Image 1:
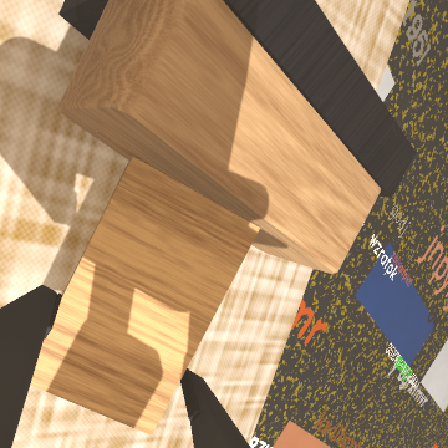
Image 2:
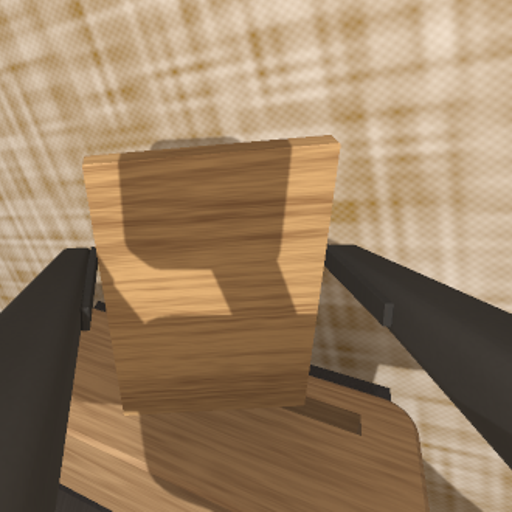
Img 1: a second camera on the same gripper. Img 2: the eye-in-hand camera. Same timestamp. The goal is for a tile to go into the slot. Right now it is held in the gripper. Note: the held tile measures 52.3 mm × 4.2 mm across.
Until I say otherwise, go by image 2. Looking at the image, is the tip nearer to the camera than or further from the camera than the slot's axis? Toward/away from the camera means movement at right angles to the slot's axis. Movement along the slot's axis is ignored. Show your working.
Image 2: tip at [211, 403], slot at [259, 390]
Image 1: tip at [197, 193], slot at [158, 173]
Let g be the gap along the axis, d the offset away from image 2's camera, and s the offset to the right in image 2
s ≈ -13.5 mm
In image 2 it looks -6.4 mm out along the axis: 0.54 g + 0.84 d + 0.07 s = -6.4
In image 1 it looks 0.2 mm out along the axis: 0.98 g + 0.19 d - 0.08 s = 0.2
Solving: g = 0.4 mm, d = -6.8 mm
Final answer: nearer

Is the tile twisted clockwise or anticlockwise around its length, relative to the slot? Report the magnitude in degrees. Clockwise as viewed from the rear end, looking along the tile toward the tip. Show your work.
Across its tip, its midline runs from [124, 408] to [301, 398]
Matched to the slot, that would run from [131, 373] to [307, 439]
So it's rolled about 24° anticlockwise
Final answer: anticlockwise, 24 degrees

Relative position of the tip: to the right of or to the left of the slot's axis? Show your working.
Tip at [211, 403], slot at [259, 390]
Gap along the axis ≈ 0.3 mm
Pushed straight in, it lands at [211, 404]
Its miss has a component of 47.5 px to the left
Scale that way ≈ 3.52 px/mm
Offset = 47.5 / 3.52 = 13.5 mm
Final answer: left
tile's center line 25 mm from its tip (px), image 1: [164, 257]
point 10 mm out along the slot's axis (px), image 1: [146, 199]
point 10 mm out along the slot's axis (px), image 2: [260, 368]
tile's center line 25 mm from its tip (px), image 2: [210, 346]
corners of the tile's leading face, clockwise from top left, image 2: [124, 401], [298, 391], [304, 406], [124, 416]
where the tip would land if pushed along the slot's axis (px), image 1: [197, 192]
